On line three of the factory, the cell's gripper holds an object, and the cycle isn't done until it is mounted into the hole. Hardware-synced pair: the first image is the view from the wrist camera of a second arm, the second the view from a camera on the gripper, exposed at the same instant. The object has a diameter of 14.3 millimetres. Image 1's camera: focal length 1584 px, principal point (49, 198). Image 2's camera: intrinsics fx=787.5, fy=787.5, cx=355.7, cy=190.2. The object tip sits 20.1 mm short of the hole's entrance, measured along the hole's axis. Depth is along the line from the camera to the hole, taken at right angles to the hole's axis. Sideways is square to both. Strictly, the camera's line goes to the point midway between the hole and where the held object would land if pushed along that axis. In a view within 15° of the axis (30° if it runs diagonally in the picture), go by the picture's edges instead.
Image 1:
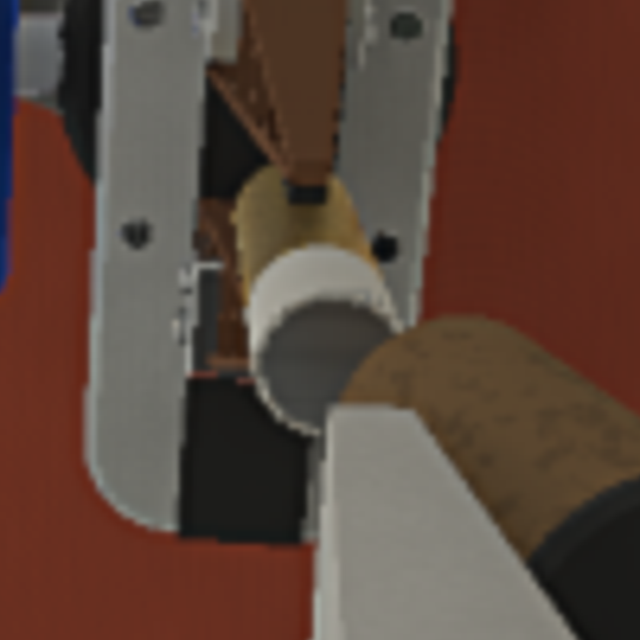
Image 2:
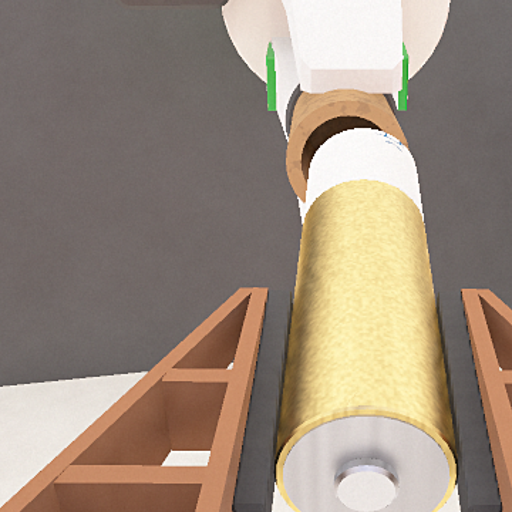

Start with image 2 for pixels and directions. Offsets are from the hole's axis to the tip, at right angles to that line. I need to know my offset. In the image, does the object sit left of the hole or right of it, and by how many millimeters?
Right of it, 1 mm

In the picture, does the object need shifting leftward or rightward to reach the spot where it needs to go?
It needs shifting leftward.

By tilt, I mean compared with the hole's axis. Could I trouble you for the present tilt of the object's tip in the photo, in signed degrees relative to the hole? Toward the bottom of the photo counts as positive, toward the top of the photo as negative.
-13°

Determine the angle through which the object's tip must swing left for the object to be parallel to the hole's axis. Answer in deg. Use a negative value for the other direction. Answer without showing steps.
3

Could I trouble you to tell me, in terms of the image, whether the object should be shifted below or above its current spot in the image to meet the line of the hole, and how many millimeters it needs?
Below, 3 mm

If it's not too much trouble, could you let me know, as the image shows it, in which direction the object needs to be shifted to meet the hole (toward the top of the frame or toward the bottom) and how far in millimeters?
Toward the bottom of the frame, 3 mm
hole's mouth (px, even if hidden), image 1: (449, 433)
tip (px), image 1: (332, 365)
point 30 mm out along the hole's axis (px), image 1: (329, 320)
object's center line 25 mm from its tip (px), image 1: (310, 280)
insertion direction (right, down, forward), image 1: [0.15, 0.23, -0.96]
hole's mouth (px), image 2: (348, 161)
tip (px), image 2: (362, 176)
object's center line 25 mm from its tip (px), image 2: (364, 287)
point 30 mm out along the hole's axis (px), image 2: (357, 220)
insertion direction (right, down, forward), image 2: [-0.05, -0.27, 0.96]
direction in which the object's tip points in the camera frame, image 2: [0.00, -0.48, 0.88]
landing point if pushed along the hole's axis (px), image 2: (355, 143)
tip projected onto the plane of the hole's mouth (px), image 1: (412, 448)

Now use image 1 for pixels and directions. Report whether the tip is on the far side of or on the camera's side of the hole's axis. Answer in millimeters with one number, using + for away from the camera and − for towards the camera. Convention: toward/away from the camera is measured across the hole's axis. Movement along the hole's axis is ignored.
-1

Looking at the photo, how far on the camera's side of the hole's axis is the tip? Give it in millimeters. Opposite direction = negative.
1
